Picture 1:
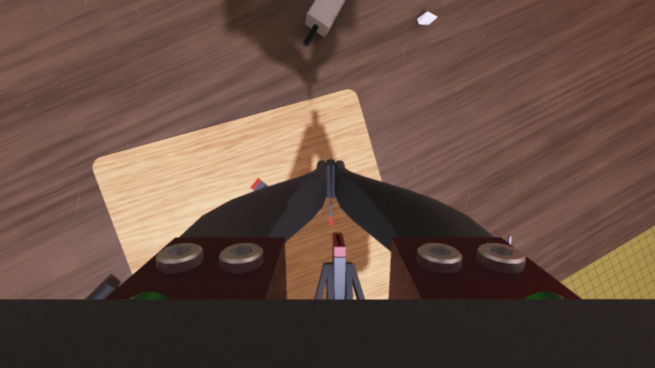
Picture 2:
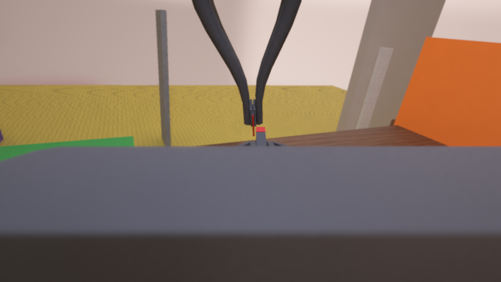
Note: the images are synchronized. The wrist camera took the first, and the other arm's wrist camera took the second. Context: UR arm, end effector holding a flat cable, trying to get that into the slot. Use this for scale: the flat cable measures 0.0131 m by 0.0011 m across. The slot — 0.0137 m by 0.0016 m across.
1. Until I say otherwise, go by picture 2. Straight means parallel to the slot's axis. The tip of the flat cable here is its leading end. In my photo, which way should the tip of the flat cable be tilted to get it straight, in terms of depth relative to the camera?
Away from the camera

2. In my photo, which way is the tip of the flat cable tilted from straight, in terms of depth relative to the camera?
Toward the camera

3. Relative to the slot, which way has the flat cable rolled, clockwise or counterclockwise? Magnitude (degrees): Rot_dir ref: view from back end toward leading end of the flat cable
3° clockwise

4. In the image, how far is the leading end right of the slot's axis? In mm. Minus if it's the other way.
-4.0

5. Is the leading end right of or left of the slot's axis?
left

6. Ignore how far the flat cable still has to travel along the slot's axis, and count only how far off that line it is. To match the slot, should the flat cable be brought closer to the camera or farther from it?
Farther
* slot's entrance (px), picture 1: (338, 239)
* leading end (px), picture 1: (330, 223)
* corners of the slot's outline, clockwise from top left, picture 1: (335, 234), (339, 234), (341, 245), (338, 245)
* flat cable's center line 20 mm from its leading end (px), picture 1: (330, 182)
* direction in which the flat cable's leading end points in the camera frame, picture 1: [0.00, 1.00, 0.02]
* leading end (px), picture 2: (253, 126)
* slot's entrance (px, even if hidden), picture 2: (260, 138)
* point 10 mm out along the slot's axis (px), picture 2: (259, 130)
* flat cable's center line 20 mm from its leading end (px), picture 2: (253, 117)
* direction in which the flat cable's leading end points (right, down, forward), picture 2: [-0.01, 0.39, -0.92]
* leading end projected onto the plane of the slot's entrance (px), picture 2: (253, 135)
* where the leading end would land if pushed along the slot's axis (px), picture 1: (330, 241)

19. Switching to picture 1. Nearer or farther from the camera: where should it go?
farther

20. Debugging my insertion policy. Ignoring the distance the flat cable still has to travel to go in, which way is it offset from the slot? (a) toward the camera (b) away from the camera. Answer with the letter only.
a

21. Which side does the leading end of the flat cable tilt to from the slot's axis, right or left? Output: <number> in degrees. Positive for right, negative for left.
0
